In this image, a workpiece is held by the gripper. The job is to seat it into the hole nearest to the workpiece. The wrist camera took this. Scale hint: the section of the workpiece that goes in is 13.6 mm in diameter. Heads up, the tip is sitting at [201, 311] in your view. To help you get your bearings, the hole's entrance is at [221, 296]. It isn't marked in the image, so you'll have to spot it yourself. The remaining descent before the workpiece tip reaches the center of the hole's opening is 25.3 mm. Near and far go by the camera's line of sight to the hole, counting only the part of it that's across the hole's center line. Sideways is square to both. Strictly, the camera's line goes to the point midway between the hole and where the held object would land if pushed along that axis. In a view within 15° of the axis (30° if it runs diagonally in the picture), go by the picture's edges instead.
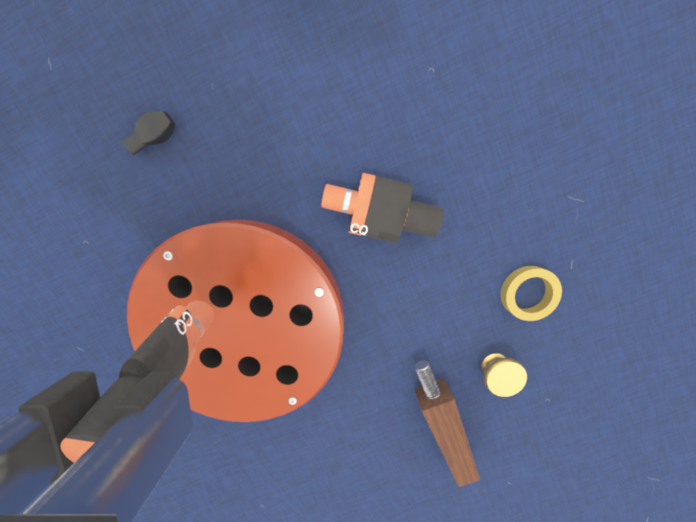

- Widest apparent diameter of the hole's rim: 25 px
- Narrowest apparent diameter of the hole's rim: 22 px
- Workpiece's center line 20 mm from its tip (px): [180, 339]
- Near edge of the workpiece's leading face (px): [209, 305]
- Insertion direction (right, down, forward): [0.00, -0.23, 0.97]
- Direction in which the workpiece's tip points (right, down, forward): [0.01, -0.45, 0.89]
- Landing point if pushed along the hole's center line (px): [222, 294]
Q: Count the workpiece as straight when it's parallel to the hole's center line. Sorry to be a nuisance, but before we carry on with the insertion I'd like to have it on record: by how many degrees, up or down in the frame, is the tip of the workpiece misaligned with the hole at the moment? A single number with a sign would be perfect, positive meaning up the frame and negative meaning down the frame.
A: +10°
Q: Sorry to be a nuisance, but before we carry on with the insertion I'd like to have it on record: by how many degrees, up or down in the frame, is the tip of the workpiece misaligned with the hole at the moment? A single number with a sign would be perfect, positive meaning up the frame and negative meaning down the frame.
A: +10°
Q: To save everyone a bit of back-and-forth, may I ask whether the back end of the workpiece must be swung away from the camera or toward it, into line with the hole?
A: Toward
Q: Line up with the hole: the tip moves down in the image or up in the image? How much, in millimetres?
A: 0 mm
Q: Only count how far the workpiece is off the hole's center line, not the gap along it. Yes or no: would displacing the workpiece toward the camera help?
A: No
